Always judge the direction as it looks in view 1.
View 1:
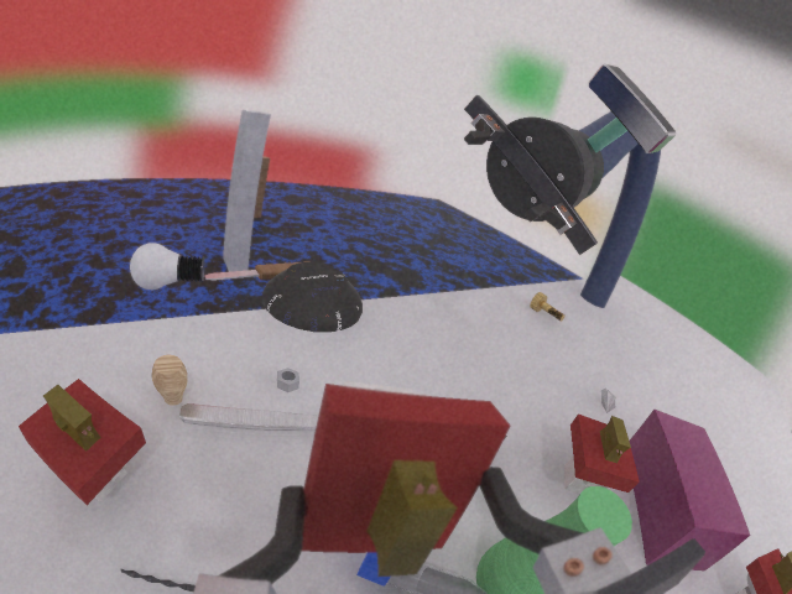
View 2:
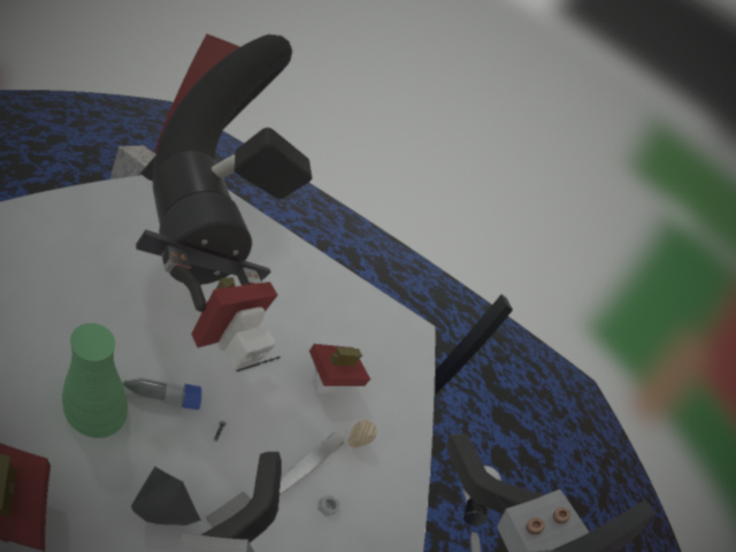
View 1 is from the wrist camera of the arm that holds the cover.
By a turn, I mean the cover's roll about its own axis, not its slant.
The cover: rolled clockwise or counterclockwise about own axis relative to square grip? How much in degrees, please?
Clockwise, 17°
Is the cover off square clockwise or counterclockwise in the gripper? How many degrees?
Clockwise, 17°
